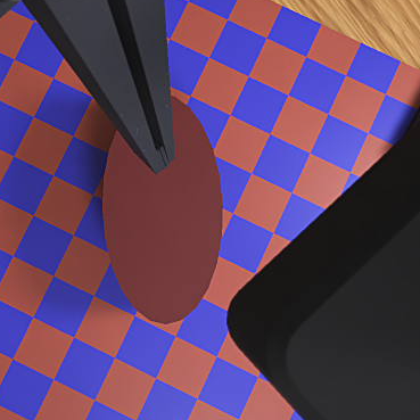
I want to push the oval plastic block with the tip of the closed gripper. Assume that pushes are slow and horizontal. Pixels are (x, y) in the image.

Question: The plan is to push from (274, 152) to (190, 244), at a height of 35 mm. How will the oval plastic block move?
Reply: It slides, and turns clockwise by about 25° (seen from above).
